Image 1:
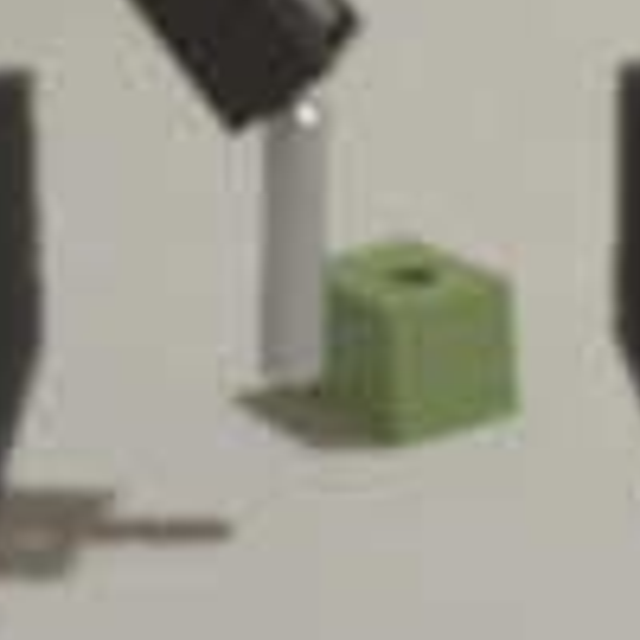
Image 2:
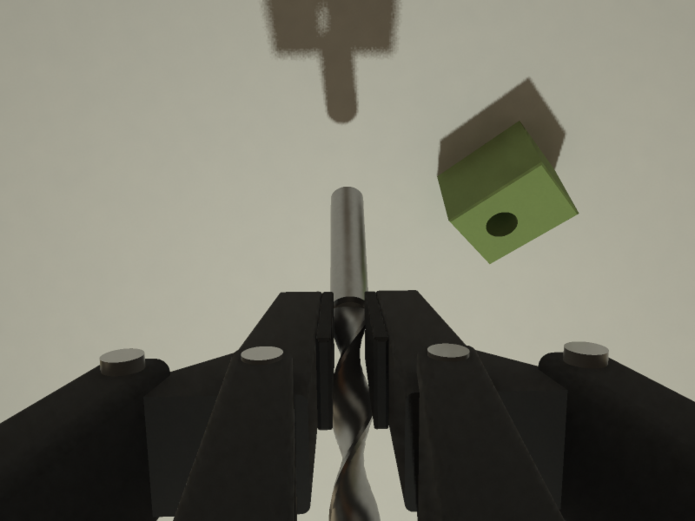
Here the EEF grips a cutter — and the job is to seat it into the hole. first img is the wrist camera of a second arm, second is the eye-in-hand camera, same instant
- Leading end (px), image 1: (290, 375)
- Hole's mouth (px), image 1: (411, 276)
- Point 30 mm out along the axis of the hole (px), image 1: (399, 64)
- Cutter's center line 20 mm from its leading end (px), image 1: (293, 220)
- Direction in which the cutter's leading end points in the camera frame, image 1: [-0.02, 0.98, 0.19]
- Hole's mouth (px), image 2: (501, 224)
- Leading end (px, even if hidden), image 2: (346, 197)
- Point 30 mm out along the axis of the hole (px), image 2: (535, 312)
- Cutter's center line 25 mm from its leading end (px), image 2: (348, 275)
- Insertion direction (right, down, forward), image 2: [-0.02, -0.67, 0.74]
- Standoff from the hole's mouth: 0.4 mm
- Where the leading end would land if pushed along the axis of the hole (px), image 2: (346, 195)
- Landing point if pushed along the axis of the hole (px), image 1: (290, 379)
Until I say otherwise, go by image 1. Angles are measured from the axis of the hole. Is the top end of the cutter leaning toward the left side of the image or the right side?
Right side
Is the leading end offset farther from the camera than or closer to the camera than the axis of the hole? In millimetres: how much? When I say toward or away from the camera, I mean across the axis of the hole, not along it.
36.7 mm closer
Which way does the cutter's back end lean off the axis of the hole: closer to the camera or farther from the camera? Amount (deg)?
1° closer
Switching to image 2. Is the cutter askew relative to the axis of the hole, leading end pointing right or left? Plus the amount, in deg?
2° right
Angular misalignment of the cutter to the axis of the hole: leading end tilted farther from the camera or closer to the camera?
Closer
